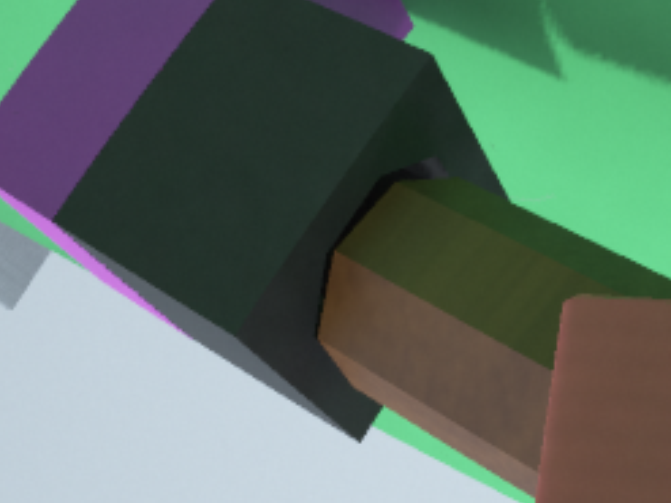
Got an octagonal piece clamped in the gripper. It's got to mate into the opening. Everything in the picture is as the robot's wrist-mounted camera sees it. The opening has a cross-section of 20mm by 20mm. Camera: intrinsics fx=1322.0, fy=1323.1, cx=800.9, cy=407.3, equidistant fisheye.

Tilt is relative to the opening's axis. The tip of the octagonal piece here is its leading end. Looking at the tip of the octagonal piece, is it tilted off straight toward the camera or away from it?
Away
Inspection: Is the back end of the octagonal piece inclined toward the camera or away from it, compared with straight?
The back end is inclined 9° toward the camera.
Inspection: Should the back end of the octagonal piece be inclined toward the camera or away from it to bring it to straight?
The back end should be inclined 9° away from the camera.
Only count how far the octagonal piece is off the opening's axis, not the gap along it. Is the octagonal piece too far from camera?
No
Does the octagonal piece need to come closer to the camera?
No.
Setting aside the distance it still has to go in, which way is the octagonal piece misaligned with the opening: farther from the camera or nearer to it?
Nearer
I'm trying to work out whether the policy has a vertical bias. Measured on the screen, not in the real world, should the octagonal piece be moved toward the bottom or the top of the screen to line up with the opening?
Top
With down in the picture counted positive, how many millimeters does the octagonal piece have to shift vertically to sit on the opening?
-0.9 mm
